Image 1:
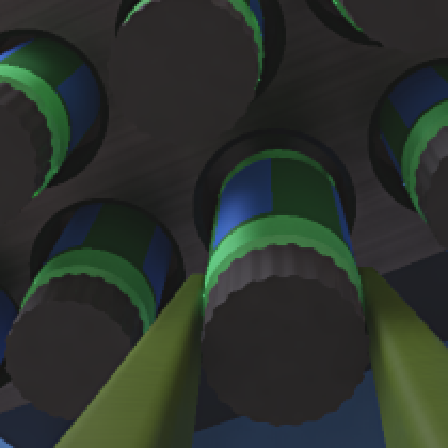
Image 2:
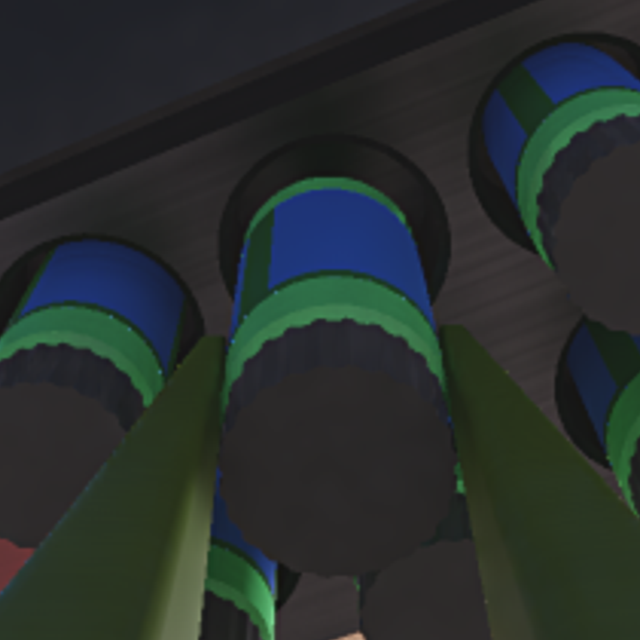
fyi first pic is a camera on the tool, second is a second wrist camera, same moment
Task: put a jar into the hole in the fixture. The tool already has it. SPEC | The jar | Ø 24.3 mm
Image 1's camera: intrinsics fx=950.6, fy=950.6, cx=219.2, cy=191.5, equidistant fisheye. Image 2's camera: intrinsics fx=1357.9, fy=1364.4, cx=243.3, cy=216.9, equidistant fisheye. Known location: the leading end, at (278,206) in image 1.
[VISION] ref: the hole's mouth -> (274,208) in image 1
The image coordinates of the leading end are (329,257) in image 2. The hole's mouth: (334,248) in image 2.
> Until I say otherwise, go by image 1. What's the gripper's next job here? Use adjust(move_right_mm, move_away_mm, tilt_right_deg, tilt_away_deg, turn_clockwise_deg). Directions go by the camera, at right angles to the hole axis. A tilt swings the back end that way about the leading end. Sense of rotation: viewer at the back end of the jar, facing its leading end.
adjust(-0.8, 0.8, 0, 0, 0)
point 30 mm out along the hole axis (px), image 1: (276,262)
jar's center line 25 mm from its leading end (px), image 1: (280,250)
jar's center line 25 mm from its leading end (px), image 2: (331,323)
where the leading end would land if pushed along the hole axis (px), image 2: (328,254)
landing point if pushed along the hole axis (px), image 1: (278,204)
